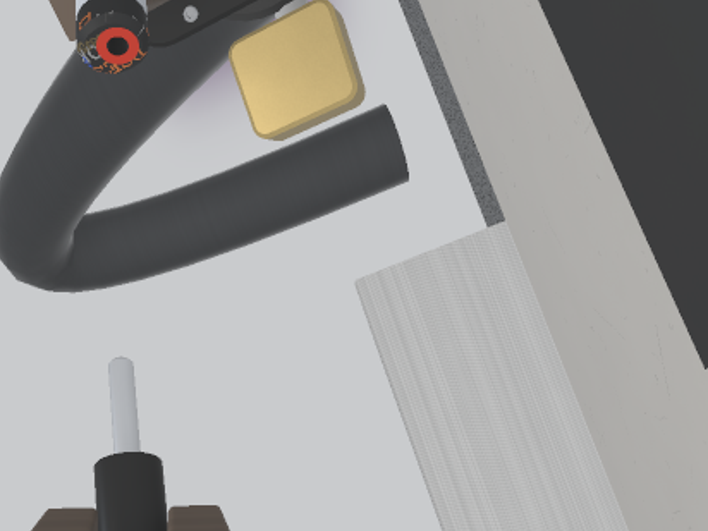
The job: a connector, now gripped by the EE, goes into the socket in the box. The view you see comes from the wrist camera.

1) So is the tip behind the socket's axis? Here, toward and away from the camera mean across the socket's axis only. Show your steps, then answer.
Tip at [120, 361], socket at [117, 46]
Gap along the axis ≈ 71.6 mm
Pushed straight in, it lands at [107, 40]
Its miss has a component of 5.8 px toward the viewer
Scale that way ≈ 4.47 px/mm
Offset = 5.8 / 4.47 = 1.3 mm
=> No
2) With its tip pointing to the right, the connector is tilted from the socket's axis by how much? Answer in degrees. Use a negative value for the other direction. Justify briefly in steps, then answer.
Tip at [120, 361]
20 mm back along its center line: [129, 478]
If it were straight, that would be at [125, 478]
The difference has a component of 3.8 px to the right
At about 6.75 px/mm, that's 3.8 / 6.75 = 0.6 mm
Its back end leans asin(0.6 / 20) = 2° that way, so its tip points to the left
=> -2
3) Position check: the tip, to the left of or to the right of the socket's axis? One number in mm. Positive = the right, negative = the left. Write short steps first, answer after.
Tip at [120, 361], socket at [117, 46]
Gap along the axis ≈ 71.6 mm
Pushed straight in, it lands at [107, 40]
Its miss has a component of 10.2 px to the left
Scale that way ≈ 5.15 px/mm
Offset = 10.2 / 5.15 = 2.0 mm
=> -2.0
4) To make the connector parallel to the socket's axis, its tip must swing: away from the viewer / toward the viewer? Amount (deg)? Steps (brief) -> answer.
Tip at [120, 361]
20 mm back along its center line: [129, 478]
If it were straight, that would be at [125, 478]
The difference has a component of 0.1 px toward the viewer
At about 2.49 px/mm, that's 0.1 / 2.49 = 0.0 mm
Its back end leans asin(0.0 / 20) = 0° that way
=> 0 degrees
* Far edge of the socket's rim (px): [118, 55]
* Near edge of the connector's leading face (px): [120, 356]
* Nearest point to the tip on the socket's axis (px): [133, 365]
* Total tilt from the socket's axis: 2 degrees
